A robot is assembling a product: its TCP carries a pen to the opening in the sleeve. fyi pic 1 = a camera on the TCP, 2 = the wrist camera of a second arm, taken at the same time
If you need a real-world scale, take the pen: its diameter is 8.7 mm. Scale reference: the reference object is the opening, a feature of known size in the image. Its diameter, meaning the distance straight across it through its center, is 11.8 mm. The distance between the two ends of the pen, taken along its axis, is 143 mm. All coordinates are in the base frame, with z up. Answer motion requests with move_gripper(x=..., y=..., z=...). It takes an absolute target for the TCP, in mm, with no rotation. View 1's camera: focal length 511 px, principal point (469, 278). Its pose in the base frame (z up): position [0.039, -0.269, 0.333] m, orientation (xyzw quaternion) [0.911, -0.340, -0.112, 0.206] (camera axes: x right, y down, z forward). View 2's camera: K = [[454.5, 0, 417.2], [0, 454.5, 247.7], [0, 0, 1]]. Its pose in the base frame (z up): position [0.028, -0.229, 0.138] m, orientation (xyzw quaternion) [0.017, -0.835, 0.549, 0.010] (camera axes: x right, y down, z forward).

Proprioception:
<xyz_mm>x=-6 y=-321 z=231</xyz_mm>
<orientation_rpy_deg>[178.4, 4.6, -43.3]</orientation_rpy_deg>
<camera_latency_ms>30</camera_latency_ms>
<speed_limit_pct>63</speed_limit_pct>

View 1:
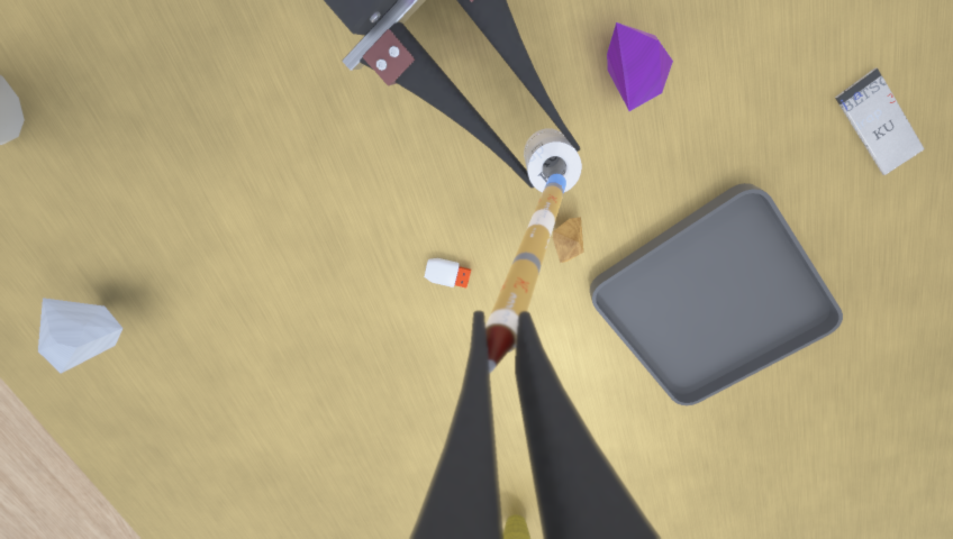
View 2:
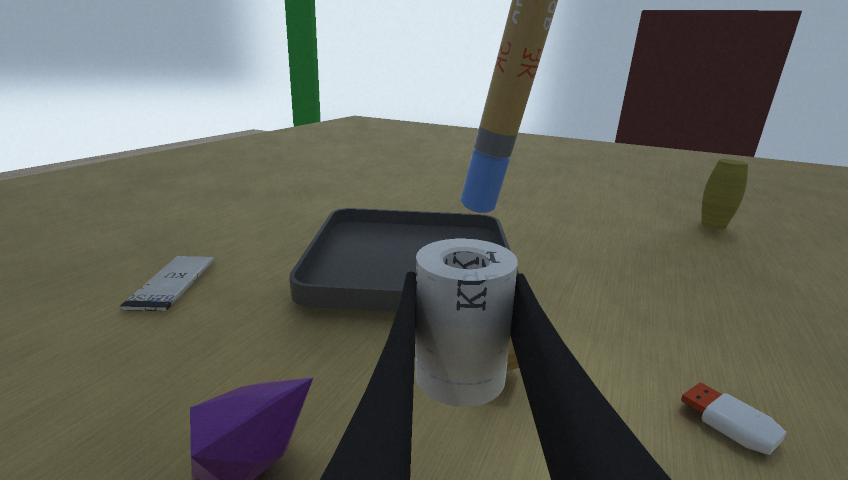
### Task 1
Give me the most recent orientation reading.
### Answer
[178.4, 4.6, -43.3]

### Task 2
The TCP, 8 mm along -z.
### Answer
move_gripper(x=-6, y=-321, z=223)
